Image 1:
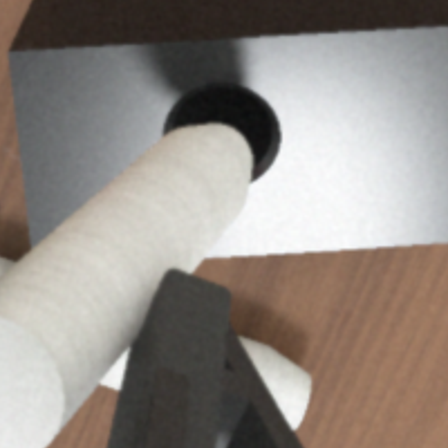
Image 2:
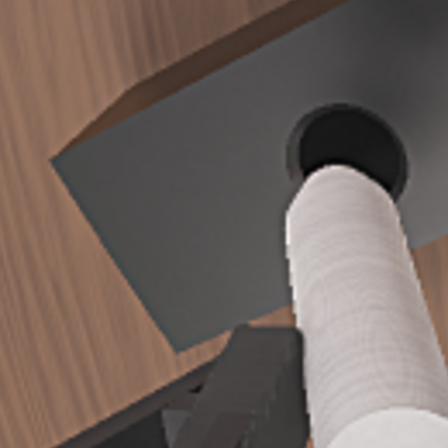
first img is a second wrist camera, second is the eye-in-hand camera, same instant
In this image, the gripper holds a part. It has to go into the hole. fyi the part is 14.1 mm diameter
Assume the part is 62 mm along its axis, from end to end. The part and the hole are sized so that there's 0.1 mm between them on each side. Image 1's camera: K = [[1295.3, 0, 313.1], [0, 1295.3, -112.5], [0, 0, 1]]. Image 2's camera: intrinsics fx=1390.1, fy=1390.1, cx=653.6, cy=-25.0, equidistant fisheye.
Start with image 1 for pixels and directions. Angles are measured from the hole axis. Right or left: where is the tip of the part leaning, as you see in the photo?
right

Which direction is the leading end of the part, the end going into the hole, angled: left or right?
right

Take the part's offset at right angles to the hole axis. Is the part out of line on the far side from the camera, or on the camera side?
On the camera side, 1.5 mm.

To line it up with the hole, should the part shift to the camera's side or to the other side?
the other side

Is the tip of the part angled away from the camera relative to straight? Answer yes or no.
yes

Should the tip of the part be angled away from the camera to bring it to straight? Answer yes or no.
no
